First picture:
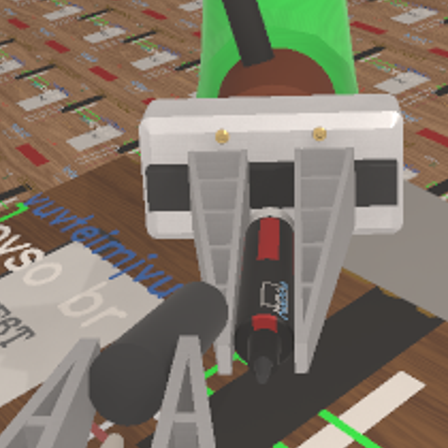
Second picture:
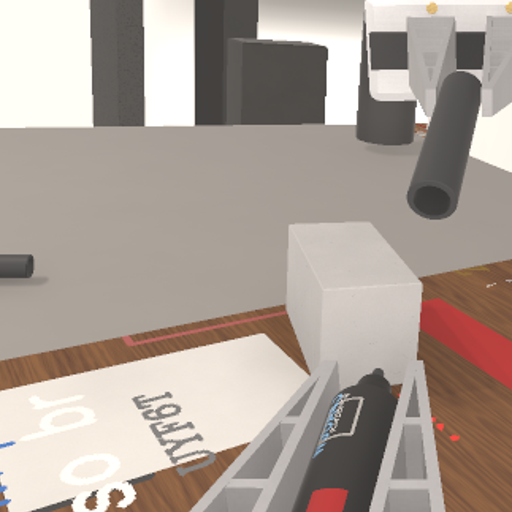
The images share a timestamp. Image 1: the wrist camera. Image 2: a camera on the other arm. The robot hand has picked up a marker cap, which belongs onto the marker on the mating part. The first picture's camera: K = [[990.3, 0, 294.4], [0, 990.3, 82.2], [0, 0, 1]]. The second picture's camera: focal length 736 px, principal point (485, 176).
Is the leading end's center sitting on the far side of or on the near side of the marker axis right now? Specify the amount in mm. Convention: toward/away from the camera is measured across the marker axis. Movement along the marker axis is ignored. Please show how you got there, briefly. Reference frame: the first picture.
The first picture: leading end at (198, 311), marker at (262, 379)
The second picture: leading end at (431, 201), marker at (378, 372)
Let g be the gap along the axis, d the offset away from the first picture's camera, and s the offset to the right in the first picture
s ≈ -16.0 mm
In the first picture it looks -13.0 mm out along the axis: 0.57 g + 0.82 d + 0.05 s = -13.0
In the second picture it looks 43.2 mm out along the axis: 0.56 g - 0.75 d - 0.34 s = 43.2
Solving: g = 24.6 mm, d = -32.0 mm
Final answer: Near side, 32.0 mm

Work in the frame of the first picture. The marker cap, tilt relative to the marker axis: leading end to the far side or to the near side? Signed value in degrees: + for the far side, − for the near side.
18
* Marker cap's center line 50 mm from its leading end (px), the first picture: (134, 376)
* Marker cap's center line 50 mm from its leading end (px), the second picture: (460, 97)
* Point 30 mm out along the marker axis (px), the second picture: (395, 310)
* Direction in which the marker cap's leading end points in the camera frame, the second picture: [-0.11, 0.60, -0.79]
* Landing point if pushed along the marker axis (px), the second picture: (422, 239)
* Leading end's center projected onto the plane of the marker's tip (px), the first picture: (208, 256)
